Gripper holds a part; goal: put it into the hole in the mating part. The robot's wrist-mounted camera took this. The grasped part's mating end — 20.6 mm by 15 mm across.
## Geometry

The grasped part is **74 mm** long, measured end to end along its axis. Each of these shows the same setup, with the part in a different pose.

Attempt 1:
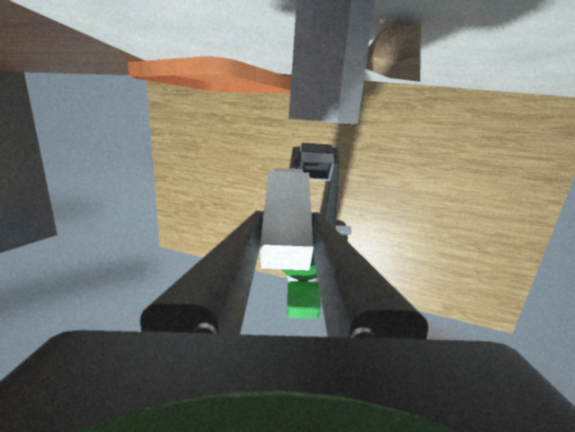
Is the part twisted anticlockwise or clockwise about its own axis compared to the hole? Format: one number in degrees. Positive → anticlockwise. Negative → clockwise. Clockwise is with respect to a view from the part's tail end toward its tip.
+1.2
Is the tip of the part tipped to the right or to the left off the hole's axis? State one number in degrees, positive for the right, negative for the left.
-0.3
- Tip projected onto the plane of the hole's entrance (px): (288, 167)

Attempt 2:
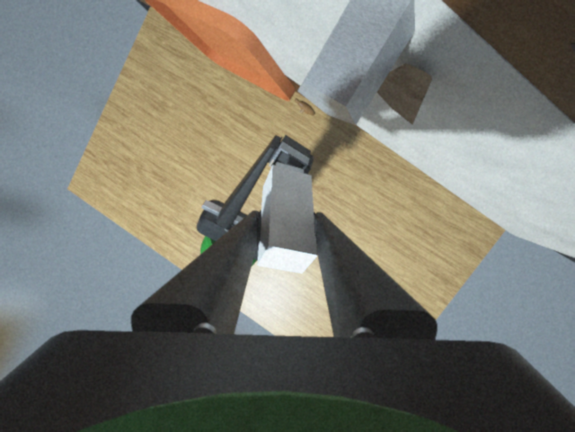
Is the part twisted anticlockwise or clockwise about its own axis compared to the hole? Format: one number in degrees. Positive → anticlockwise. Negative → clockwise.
+9.6
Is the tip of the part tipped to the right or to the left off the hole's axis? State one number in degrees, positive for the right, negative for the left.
-11.5
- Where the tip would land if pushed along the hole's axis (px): (289, 162)

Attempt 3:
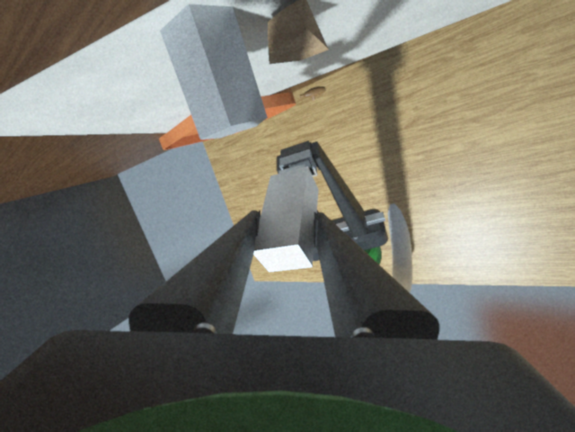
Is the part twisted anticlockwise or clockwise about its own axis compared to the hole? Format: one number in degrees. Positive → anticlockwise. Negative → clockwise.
+1.8
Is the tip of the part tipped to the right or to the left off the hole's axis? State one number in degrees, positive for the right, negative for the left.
+6.3
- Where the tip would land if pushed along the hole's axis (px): (296, 164)

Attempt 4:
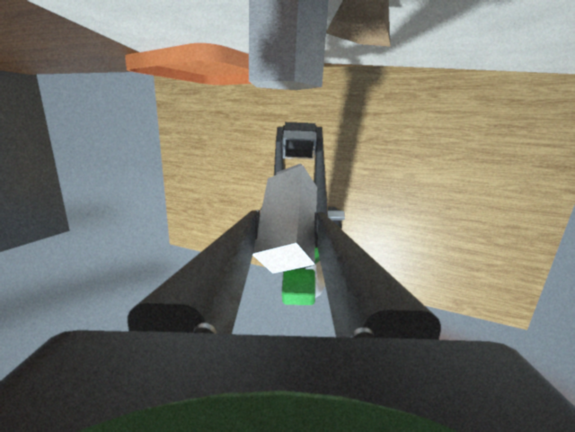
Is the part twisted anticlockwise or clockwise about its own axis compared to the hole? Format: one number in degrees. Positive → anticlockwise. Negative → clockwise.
+30.4
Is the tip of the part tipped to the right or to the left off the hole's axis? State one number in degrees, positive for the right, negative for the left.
+2.6
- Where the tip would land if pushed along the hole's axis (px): (294, 155)
